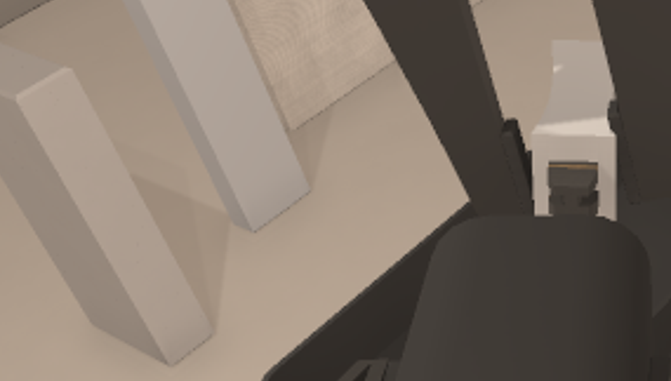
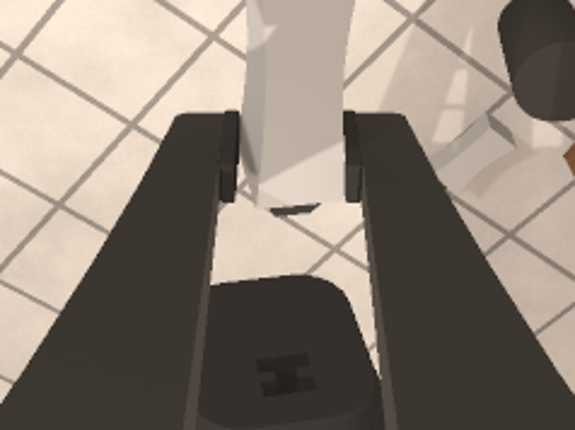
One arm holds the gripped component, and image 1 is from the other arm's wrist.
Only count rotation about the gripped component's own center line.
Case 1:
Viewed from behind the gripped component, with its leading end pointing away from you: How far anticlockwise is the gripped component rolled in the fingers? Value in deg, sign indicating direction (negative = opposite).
12
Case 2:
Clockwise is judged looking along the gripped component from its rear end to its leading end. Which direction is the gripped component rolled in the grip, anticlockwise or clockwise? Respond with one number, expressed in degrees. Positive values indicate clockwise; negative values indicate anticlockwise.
-12
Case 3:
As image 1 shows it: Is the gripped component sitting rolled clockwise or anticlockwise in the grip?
clockwise
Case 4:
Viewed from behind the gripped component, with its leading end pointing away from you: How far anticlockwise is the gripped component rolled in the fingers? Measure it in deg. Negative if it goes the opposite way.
12
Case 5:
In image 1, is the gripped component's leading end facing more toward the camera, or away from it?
toward
